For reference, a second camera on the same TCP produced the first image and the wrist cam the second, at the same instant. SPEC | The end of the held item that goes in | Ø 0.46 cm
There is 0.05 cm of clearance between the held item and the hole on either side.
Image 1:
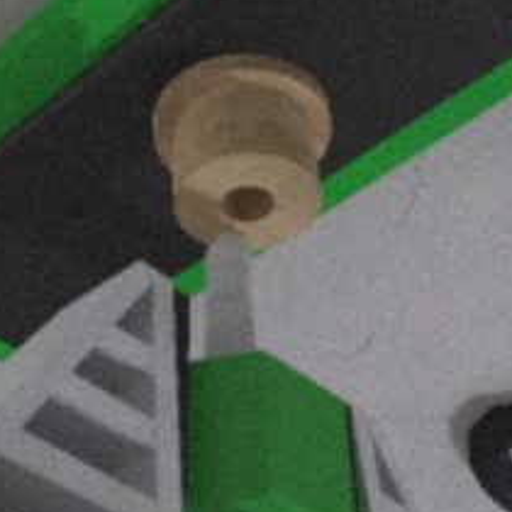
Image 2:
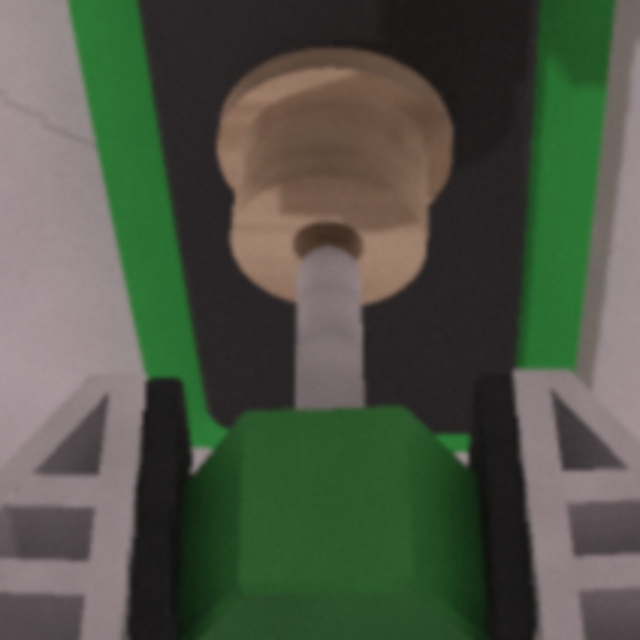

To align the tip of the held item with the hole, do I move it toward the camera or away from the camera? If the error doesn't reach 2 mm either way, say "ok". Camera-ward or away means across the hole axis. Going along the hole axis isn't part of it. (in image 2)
away

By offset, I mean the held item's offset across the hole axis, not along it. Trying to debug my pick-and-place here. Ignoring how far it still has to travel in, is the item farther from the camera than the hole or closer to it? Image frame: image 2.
Closer

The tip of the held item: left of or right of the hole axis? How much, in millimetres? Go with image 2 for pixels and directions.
0.0 mm

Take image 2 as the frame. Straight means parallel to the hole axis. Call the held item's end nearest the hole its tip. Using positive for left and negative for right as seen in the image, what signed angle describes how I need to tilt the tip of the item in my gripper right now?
-3°

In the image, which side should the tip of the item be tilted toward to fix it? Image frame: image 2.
Right

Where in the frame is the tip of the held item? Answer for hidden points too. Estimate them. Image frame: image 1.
(229, 240)

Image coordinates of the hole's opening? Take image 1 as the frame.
(248, 204)

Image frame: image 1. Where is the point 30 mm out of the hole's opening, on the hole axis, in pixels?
(269, 484)

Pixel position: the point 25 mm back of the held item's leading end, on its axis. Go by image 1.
(231, 467)

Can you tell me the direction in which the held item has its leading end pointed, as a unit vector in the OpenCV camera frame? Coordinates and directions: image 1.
[0.00, -0.66, 0.75]

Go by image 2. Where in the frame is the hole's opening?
(328, 245)

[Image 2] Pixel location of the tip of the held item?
(328, 254)

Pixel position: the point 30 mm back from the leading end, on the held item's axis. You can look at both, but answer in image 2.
(331, 617)

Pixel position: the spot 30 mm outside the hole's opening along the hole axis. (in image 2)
(304, 592)

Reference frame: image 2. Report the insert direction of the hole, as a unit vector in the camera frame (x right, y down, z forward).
[0.05, -0.66, 0.75]

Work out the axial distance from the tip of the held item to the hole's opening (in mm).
3.2 mm

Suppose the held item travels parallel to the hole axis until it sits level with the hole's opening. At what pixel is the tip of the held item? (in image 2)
(330, 222)

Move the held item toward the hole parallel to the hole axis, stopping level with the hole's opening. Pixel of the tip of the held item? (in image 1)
(227, 215)

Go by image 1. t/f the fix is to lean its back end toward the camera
false

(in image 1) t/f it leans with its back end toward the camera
true
